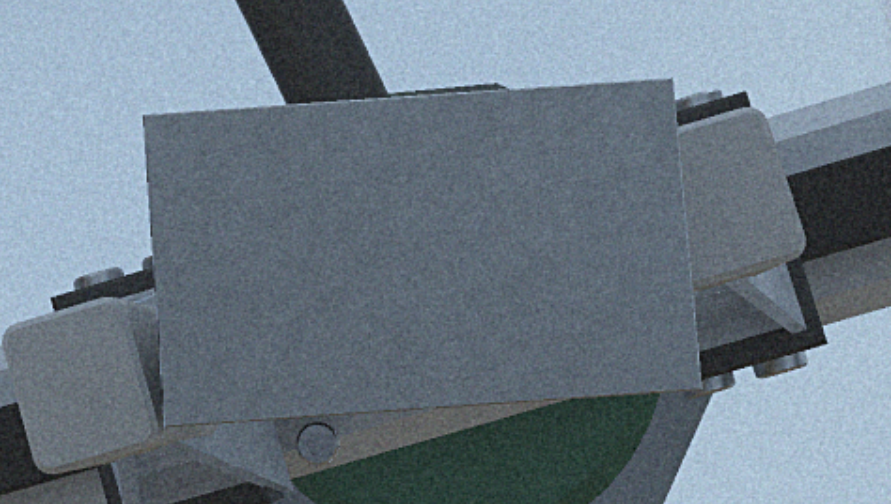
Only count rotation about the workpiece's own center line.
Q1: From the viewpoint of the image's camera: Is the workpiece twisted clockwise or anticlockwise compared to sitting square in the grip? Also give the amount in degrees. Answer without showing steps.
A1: Clockwise, 12 degrees

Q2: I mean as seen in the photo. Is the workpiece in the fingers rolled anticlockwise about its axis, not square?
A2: No

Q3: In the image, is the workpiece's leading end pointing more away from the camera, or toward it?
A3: Toward

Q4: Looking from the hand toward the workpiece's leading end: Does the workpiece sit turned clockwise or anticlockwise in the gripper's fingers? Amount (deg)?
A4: Anticlockwise, 12 degrees
